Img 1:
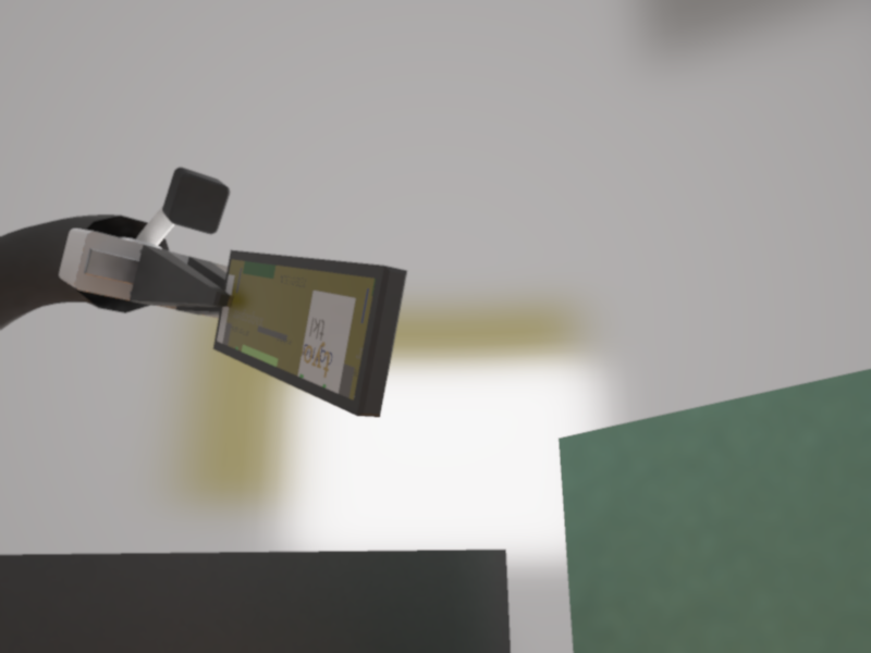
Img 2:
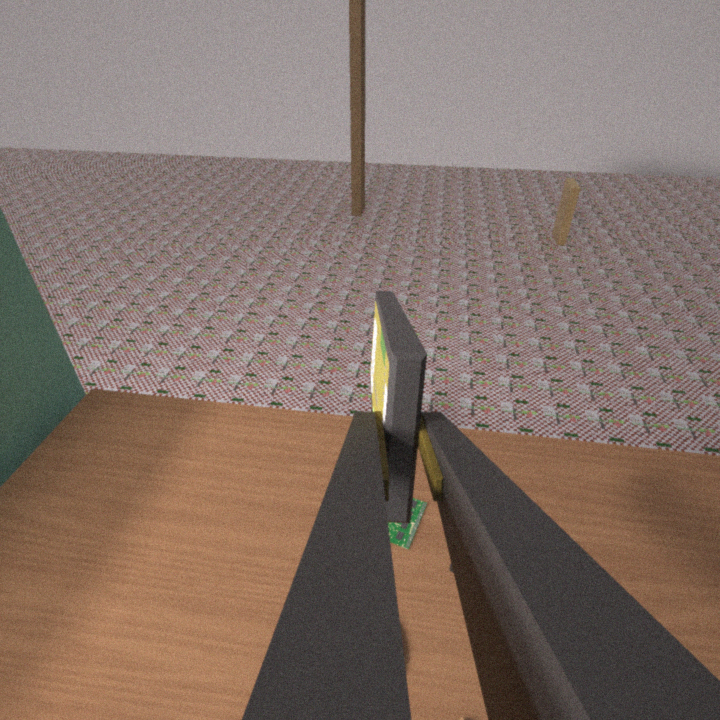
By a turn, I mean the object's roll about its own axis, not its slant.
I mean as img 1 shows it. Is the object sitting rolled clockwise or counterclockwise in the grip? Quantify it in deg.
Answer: counterclockwise, 4°
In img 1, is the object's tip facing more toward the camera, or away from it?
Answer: toward
